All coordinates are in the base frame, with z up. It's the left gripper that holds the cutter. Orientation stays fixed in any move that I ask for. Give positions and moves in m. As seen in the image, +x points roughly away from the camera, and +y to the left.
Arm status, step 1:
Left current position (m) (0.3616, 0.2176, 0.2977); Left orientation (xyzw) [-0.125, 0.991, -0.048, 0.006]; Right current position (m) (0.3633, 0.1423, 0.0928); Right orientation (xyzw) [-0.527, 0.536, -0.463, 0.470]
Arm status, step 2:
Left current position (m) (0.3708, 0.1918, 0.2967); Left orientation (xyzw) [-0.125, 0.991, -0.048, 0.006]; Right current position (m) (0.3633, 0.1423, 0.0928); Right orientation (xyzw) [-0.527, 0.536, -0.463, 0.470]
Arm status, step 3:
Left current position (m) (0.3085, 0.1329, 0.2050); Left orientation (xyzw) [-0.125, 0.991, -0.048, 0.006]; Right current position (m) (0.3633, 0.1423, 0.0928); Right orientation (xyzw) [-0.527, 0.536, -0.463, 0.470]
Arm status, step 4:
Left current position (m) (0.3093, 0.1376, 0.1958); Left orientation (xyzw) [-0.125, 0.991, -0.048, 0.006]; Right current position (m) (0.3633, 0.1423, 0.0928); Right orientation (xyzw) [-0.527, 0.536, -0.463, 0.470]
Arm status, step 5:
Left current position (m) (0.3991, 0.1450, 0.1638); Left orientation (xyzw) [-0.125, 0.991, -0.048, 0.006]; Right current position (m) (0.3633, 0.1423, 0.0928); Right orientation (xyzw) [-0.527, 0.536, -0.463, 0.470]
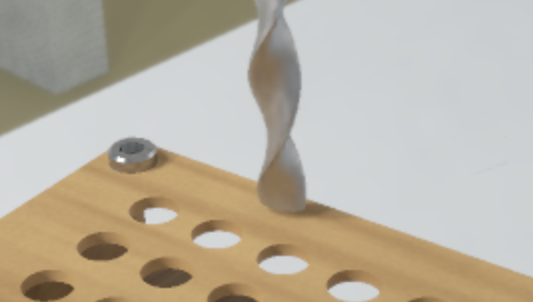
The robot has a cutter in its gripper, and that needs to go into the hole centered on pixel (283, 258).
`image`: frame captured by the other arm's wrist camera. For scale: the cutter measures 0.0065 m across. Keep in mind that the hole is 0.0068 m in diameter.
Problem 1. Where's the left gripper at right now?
(0.3991, 0.1450, 0.1638)

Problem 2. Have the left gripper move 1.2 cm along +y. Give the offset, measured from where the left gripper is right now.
(0.0000, 0.0120, 0.0000)

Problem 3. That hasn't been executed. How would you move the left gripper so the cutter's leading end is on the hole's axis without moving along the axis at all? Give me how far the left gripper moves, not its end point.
(-0.0107, 0.0000, 0.0000)
